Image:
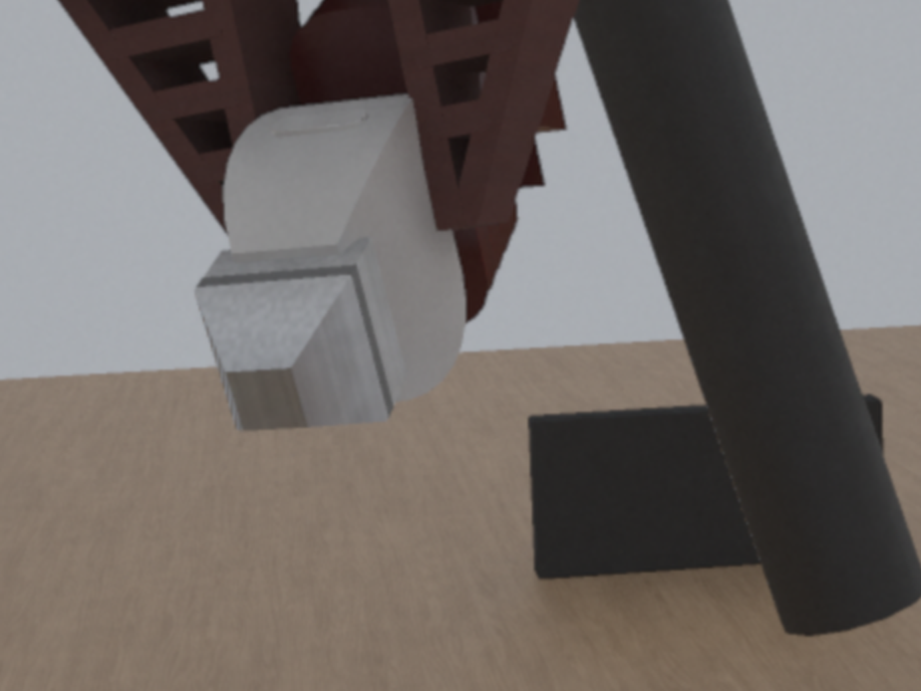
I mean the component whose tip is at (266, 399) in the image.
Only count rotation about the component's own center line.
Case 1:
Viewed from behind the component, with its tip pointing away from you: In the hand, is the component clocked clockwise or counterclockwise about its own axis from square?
Counterclockwise
